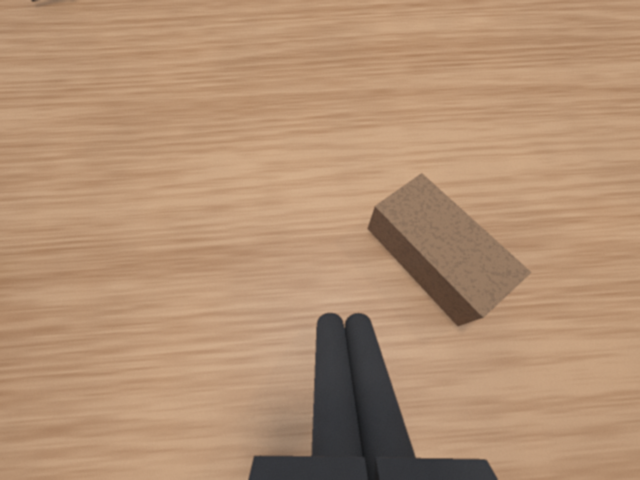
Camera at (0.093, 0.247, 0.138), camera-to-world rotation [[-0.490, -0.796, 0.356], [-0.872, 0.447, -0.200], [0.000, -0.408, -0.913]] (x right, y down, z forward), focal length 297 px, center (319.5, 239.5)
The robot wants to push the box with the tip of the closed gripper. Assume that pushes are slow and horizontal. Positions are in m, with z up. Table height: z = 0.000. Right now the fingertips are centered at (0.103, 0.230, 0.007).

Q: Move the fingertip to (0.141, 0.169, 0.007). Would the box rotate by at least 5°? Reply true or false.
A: true
